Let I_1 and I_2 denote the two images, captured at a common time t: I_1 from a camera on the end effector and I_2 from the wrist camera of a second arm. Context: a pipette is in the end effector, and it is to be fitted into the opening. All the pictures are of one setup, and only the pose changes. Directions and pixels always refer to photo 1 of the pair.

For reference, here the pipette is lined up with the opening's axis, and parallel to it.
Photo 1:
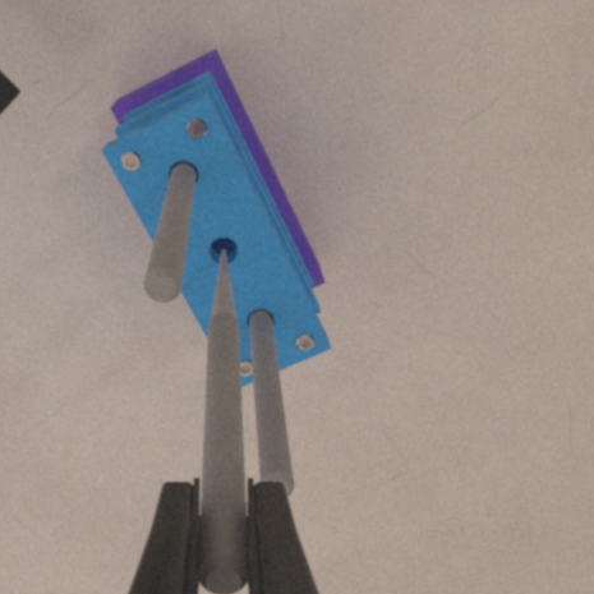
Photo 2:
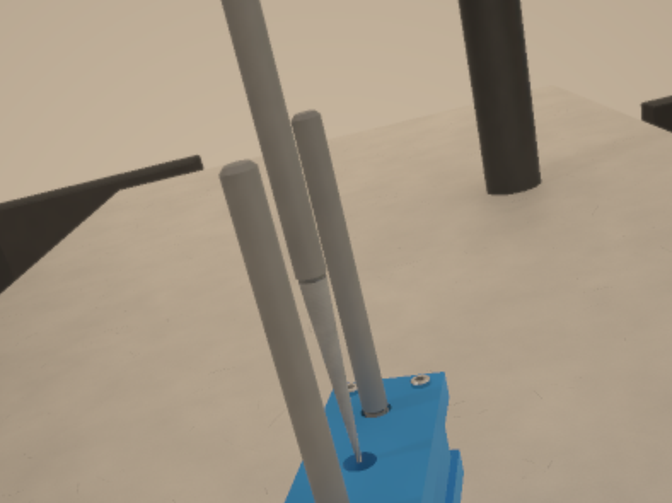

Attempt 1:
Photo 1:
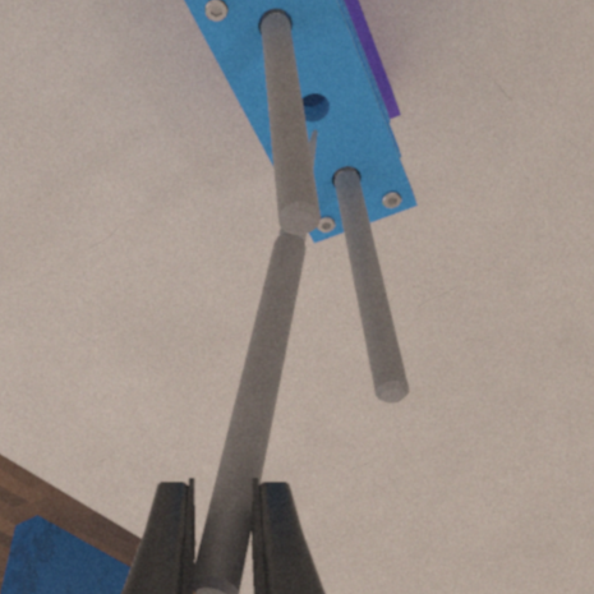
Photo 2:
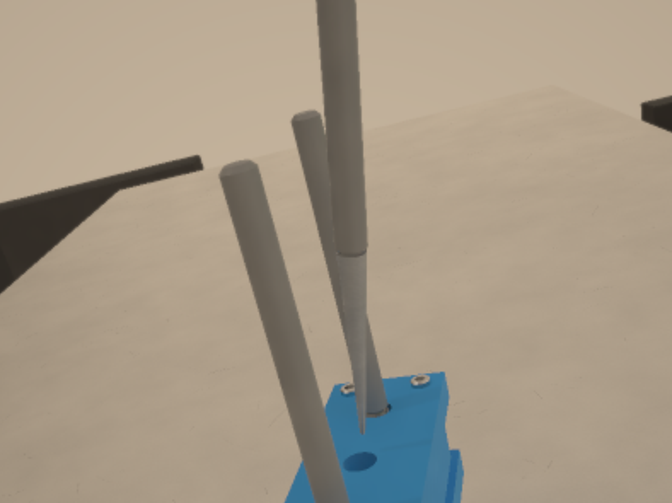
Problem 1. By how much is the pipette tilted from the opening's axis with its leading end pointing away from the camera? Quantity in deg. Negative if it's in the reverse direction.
2.8

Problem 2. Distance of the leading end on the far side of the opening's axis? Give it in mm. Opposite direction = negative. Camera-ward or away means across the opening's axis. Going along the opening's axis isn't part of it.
3.3

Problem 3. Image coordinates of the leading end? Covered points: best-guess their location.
(315, 131)
